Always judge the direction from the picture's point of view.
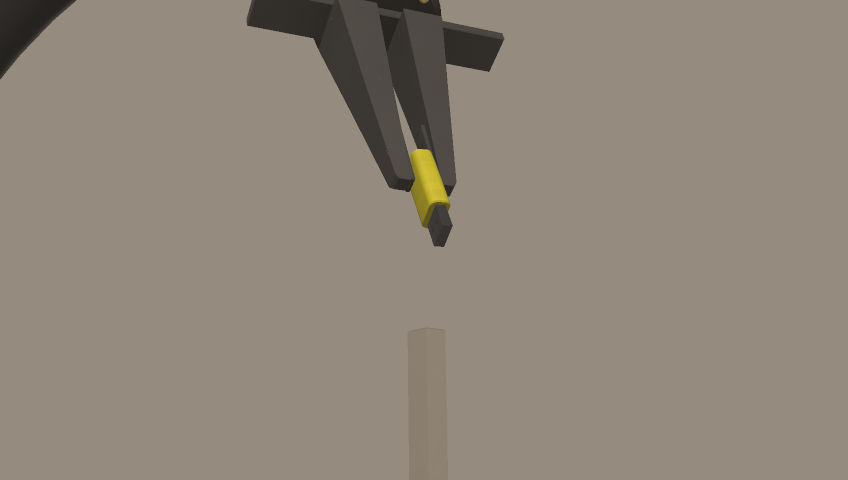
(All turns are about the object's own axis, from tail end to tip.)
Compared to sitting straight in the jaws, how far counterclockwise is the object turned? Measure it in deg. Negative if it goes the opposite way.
3.4
